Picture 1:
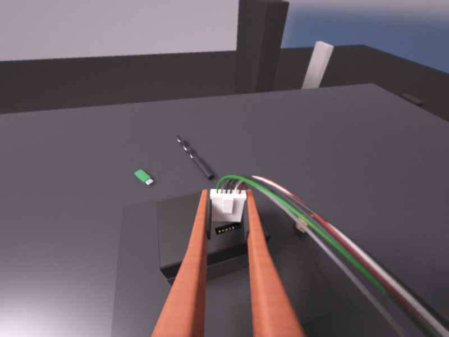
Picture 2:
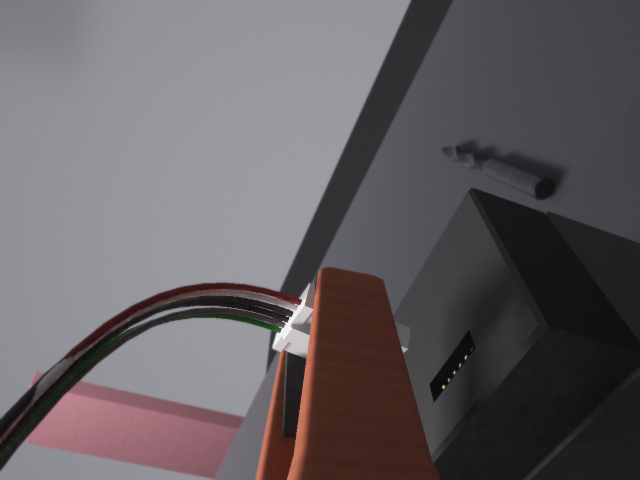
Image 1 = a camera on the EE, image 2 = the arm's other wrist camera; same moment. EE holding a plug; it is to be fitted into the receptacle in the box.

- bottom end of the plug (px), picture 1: (226, 218)
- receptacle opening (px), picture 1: (228, 228)
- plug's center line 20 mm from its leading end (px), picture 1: (228, 196)
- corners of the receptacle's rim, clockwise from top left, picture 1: (214, 228), (239, 221), (242, 227), (216, 235)
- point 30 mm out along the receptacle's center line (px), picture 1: (229, 203)
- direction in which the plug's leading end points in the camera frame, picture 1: [-0.05, 0.77, 0.64]
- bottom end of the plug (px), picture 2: (388, 356)
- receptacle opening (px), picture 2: (451, 367)
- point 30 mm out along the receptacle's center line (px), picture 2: (321, 333)
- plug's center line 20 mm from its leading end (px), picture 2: (303, 322)
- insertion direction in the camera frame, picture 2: [0.94, 0.28, 0.21]
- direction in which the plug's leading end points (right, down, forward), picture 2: [0.91, 0.39, 0.16]
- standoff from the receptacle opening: 0.0139 m
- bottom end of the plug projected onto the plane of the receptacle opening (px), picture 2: (446, 371)
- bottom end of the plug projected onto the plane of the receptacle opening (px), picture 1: (225, 228)

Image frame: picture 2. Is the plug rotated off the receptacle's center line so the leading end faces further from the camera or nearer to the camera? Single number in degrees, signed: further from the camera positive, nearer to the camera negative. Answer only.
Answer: -1

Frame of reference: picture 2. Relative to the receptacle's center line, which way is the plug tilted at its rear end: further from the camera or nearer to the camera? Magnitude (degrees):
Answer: further, 1°

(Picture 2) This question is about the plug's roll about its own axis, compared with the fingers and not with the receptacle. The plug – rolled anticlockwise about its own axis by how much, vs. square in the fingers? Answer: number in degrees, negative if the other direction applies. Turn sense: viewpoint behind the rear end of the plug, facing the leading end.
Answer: 0

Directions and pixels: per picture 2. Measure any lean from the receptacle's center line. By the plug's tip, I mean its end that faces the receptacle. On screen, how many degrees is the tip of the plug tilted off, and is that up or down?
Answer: 7°, down

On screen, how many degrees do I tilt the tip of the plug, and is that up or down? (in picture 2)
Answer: 7°, up

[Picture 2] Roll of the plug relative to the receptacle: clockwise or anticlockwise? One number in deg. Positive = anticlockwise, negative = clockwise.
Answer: -17

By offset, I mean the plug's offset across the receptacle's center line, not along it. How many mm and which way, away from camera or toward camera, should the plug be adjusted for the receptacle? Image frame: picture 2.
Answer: 1.5 mm toward the camera.

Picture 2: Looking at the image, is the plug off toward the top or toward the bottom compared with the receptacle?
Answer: It's off toward the bottom of the image.

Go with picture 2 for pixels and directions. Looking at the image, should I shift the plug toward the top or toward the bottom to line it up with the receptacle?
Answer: Shift it toward the top of the image.

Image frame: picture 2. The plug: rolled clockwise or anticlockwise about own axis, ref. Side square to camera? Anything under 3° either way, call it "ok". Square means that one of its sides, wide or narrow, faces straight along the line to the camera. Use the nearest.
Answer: anticlockwise
